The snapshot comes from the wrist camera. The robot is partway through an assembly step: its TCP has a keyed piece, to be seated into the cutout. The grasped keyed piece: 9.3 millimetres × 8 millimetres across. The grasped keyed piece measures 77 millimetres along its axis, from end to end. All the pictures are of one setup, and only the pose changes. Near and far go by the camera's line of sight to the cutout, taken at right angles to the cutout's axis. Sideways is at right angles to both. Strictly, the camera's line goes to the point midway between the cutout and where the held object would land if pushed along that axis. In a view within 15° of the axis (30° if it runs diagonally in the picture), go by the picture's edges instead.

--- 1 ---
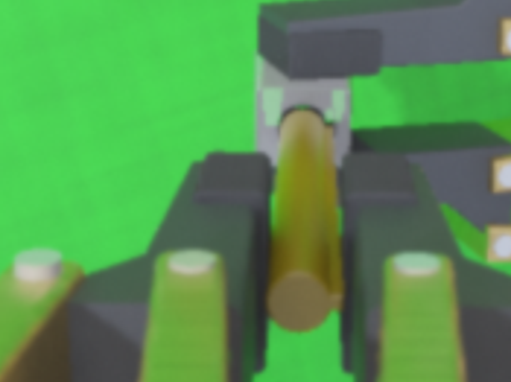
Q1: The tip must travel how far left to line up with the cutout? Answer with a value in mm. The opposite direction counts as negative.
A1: 0
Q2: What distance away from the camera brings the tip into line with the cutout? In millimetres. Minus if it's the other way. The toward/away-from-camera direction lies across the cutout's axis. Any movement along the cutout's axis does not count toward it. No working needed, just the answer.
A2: 0
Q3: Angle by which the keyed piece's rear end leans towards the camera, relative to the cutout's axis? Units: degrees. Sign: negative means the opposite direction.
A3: 0
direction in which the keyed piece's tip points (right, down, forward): [-0.03, -0.31, 0.95]
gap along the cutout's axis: 2 mm

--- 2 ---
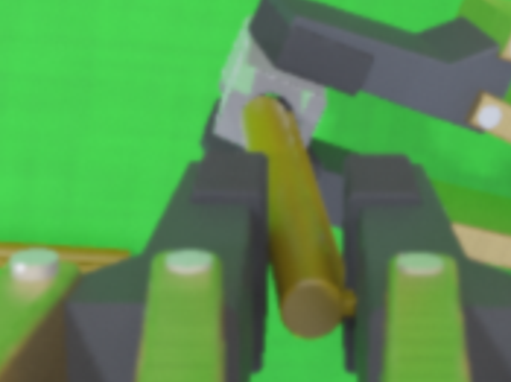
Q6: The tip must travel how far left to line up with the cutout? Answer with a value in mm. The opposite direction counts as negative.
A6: -1
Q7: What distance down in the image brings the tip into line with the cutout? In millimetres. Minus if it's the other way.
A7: 2
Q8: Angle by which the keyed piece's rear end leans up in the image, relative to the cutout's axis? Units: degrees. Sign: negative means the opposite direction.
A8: -3
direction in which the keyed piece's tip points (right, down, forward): [-0.15, -0.35, 0.93]
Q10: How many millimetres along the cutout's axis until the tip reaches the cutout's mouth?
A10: Can't tell exactly when looking along the axis: roughly 2 to 26 mm. A look from the side would help.

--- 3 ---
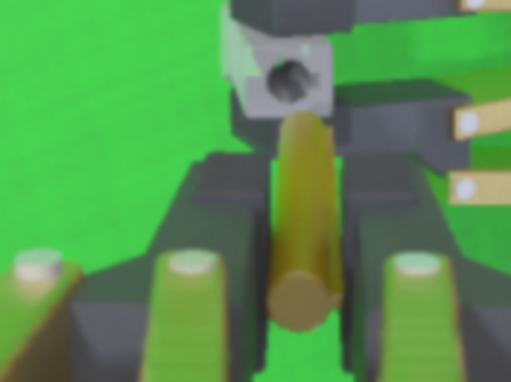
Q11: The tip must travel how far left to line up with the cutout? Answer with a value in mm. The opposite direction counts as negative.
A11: -2
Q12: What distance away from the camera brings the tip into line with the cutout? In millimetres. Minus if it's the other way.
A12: -4
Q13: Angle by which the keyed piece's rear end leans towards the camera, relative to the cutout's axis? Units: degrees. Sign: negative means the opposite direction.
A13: 4
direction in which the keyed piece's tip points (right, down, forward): [-0.03, -0.31, 0.95]
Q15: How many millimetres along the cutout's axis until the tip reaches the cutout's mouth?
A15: Can't tell exactly when looking along the axis: roughly 15 to 40 mm. A look from the side would help.

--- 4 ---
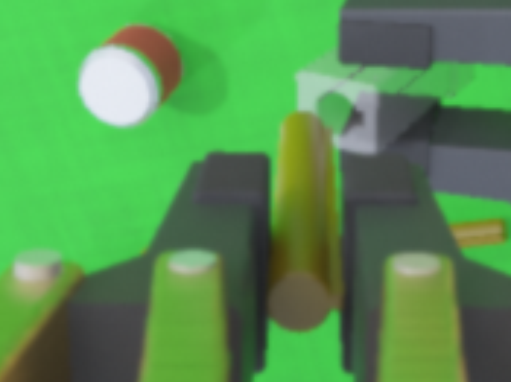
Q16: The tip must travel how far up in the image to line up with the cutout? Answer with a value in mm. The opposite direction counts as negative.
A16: -1
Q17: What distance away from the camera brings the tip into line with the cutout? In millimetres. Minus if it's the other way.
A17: 2
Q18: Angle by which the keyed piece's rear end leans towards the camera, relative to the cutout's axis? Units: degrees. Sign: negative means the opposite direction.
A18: 28
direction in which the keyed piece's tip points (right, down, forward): [-0.03, -0.31, 0.95]
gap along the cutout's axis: 14 mm

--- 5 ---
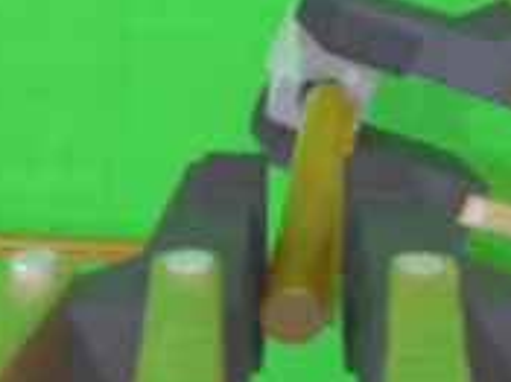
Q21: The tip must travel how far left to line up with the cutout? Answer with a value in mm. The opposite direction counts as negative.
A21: 1
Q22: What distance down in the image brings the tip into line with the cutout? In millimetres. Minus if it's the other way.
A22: 2
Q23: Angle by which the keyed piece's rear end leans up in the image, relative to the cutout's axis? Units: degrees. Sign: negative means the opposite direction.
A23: -5
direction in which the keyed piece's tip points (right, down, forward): [0.04, -0.39, 0.92]
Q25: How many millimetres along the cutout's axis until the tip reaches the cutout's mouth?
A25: Can't tell exactly when looking along the axis: roughly 7 to 31 mm. A look from the side would help.
